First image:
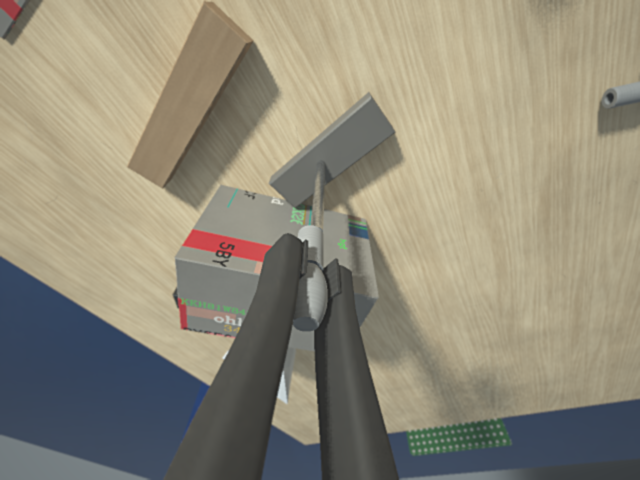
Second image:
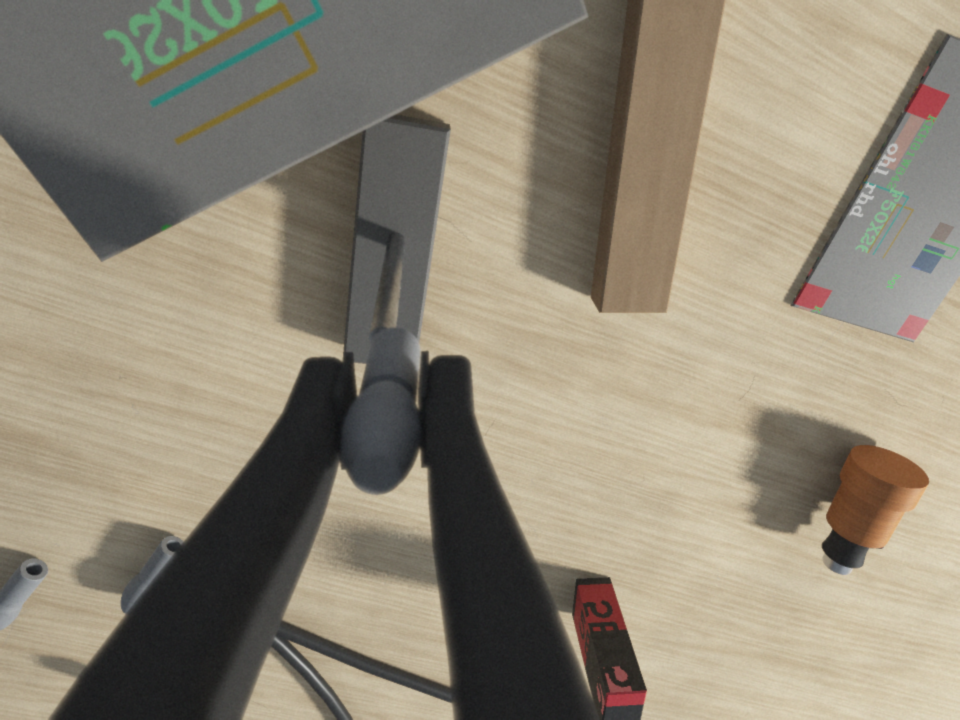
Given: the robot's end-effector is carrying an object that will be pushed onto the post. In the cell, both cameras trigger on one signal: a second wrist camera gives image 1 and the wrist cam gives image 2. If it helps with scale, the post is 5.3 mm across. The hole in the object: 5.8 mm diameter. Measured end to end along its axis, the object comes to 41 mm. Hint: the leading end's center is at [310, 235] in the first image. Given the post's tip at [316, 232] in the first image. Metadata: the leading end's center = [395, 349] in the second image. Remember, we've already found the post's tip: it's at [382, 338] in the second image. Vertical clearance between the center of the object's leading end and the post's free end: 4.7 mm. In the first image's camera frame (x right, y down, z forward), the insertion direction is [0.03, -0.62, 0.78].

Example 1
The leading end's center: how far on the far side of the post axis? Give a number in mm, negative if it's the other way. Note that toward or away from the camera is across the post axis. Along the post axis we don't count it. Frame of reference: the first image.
-2.0

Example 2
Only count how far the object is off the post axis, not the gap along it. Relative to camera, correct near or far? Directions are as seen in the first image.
Far
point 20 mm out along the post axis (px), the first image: [314, 266]
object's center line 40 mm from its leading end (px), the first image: [306, 322]

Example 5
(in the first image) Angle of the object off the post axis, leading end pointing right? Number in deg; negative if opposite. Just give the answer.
-1.2
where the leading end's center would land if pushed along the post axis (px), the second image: [396, 338]
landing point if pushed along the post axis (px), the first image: [311, 227]

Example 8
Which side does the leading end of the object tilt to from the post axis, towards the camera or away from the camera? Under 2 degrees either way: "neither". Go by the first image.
neither
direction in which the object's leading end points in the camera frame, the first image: [0.01, -0.64, 0.77]
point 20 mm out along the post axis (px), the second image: [374, 386]
